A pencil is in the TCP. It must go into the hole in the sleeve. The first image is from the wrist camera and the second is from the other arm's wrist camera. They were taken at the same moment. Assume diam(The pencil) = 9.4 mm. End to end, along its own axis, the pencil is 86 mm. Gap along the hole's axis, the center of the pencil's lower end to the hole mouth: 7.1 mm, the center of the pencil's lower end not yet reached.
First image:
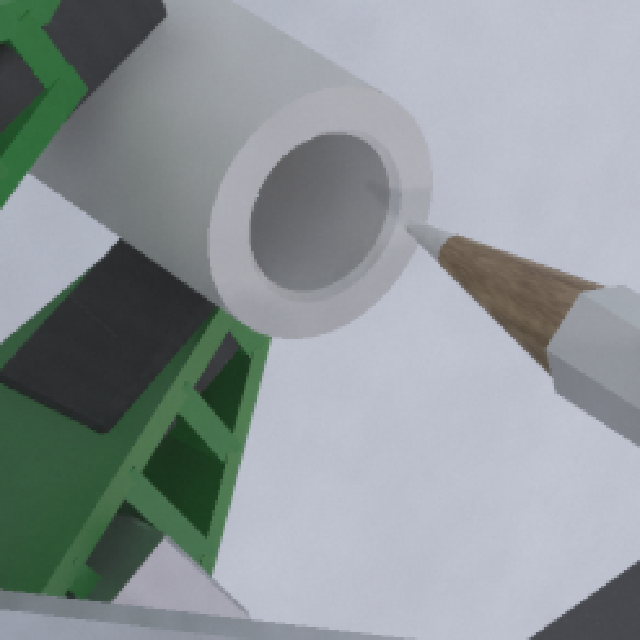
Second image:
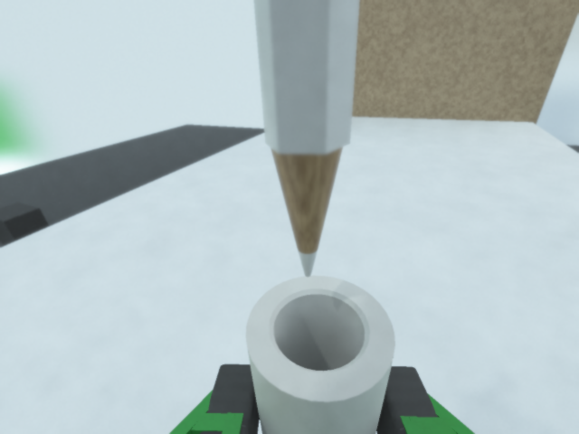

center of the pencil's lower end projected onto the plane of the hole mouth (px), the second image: (308, 310)
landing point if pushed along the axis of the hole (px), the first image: (345, 183)
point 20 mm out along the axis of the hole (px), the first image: (512, 338)
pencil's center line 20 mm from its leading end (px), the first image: (603, 347)
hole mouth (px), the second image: (318, 324)
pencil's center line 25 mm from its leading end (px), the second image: (306, 79)
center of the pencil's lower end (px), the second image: (307, 274)
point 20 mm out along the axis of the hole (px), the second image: (320, 201)
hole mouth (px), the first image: (328, 217)
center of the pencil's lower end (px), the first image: (409, 224)

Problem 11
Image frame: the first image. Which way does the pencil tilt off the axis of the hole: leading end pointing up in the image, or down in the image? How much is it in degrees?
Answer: 0°

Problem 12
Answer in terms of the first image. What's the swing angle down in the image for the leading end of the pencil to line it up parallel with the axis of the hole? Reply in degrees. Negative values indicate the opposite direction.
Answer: 0

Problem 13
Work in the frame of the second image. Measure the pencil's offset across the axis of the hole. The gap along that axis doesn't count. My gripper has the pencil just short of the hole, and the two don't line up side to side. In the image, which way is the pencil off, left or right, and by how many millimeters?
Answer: Left, 1.6 mm
